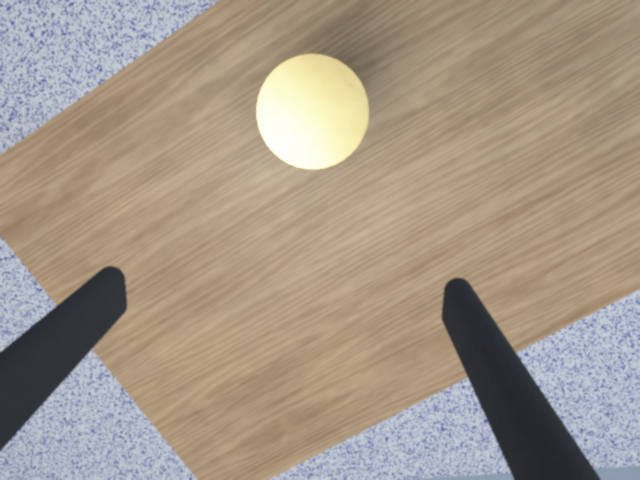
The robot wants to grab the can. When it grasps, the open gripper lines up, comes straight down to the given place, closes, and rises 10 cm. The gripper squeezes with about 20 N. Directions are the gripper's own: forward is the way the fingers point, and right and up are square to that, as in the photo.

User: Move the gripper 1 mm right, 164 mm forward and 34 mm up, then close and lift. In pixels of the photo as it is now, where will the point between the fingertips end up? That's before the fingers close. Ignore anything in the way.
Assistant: (315, 110)

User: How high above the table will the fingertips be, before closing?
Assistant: 113 mm

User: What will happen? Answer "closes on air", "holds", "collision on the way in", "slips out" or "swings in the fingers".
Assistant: holds

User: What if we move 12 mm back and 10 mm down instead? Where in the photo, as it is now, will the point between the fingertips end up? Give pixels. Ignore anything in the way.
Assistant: (279, 355)

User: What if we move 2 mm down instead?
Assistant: (284, 303)
